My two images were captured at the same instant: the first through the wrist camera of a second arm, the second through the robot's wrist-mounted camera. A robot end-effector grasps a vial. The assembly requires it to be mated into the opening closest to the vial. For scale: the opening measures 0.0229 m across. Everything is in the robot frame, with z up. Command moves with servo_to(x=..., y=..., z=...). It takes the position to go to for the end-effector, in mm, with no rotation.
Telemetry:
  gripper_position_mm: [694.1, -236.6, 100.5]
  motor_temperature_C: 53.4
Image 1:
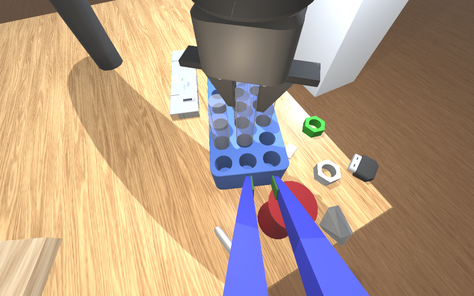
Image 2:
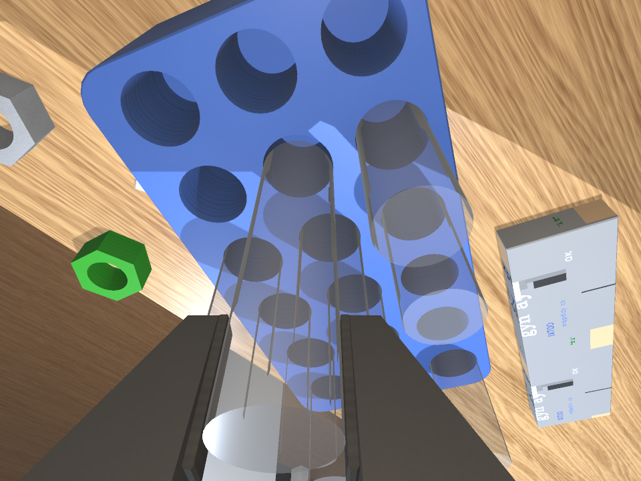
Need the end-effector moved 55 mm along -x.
servo_to(x=639.1, y=-236.6, z=100.5)
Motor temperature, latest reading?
53.4 C
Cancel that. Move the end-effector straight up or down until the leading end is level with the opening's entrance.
servo_to(x=694.1, y=-236.6, z=97.8)
